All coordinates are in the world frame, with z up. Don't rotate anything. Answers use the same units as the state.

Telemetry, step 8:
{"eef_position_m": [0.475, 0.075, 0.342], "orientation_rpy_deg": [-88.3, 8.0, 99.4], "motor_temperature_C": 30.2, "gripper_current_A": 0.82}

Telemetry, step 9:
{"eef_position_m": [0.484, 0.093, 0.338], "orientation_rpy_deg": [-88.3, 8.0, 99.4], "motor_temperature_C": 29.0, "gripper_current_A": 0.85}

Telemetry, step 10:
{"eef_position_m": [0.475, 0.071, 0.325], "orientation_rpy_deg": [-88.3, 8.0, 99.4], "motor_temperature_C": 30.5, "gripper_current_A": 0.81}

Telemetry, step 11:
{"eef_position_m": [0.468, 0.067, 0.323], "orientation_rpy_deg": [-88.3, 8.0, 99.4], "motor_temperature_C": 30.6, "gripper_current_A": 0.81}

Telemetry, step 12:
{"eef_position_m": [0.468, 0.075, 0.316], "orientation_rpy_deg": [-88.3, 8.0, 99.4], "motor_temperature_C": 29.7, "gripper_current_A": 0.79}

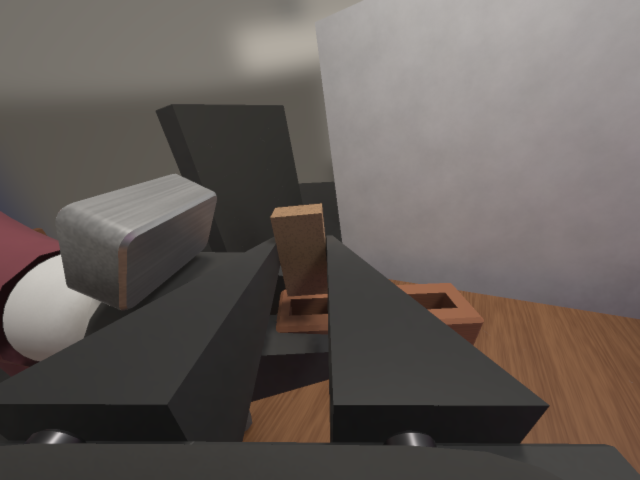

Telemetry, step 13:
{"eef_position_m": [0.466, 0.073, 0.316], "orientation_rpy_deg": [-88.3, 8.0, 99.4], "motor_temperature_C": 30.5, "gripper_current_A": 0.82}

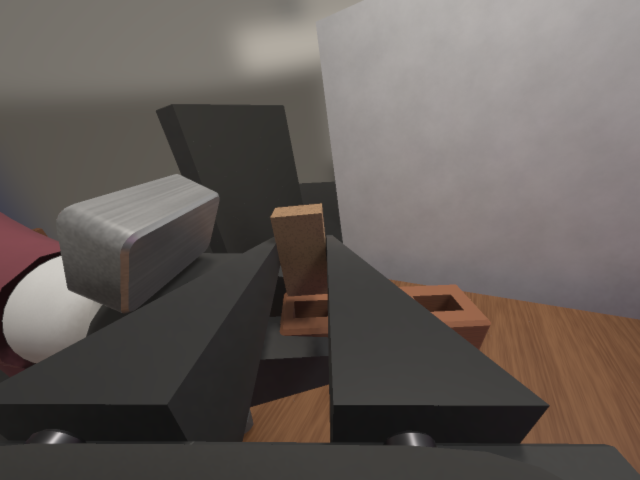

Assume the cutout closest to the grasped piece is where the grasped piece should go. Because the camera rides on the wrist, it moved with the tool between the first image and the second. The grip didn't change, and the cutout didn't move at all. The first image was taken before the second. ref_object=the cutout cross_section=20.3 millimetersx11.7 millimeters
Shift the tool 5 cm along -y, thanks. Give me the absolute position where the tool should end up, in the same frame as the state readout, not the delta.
[0.466, 0.023, 0.316]
